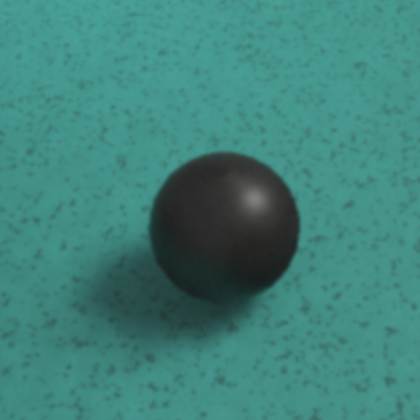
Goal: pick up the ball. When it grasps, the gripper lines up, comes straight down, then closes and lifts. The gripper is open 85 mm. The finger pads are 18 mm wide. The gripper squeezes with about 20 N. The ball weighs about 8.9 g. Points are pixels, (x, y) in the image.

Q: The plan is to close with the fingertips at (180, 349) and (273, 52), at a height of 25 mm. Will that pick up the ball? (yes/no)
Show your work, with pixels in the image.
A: Way in: clear.
The fingers overlap it by 5 mm from their tips.
They meet a corner or a slope.
That's too steep for friction to hold.
Answer: no
